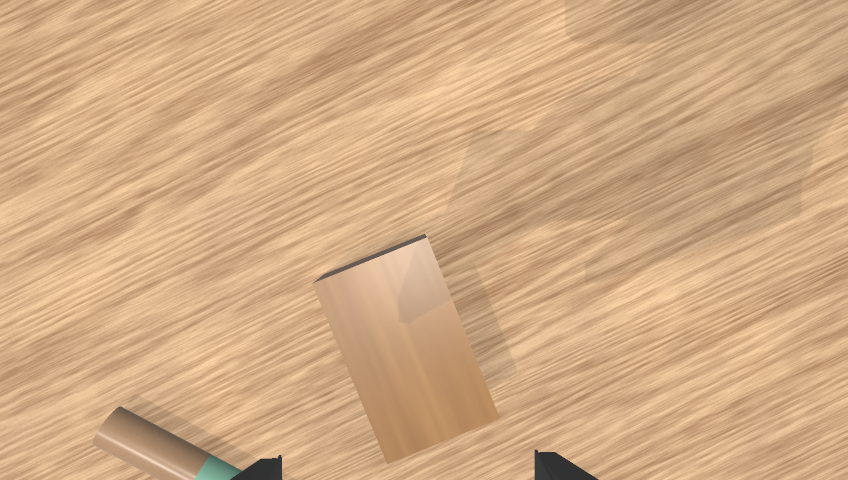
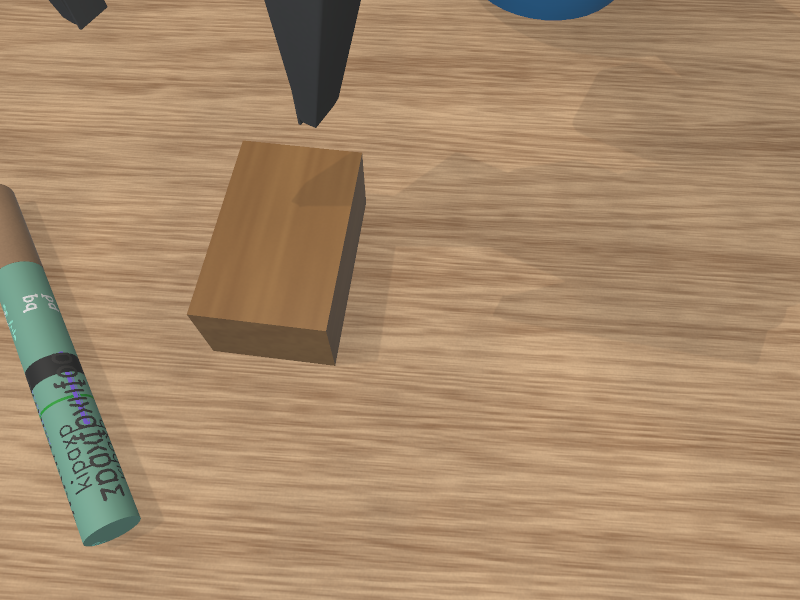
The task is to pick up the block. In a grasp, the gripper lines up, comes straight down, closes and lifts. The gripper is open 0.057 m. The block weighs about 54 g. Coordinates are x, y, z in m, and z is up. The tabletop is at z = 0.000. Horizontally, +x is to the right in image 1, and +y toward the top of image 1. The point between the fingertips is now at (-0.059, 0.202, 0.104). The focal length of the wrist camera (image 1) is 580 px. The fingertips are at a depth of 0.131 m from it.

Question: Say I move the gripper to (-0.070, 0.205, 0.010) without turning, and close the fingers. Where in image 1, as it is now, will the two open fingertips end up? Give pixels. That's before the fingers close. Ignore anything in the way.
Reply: (305, 355) and (452, 353)

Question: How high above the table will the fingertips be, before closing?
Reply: 0.010 m

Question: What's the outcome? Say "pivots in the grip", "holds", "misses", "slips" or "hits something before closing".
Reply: hits something before closing

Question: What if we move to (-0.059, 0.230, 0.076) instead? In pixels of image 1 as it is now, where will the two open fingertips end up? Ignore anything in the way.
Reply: (302, 328) and (512, 324)

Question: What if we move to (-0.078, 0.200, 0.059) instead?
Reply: (248, 414) and (437, 410)

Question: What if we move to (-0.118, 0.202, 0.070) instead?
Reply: (96, 420) and (300, 416)

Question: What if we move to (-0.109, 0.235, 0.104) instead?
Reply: (49, 333) and (311, 329)

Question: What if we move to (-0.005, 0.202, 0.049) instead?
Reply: (487, 393) and (661, 390)

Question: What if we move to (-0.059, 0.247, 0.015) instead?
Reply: (331, 249) and (483, 247)
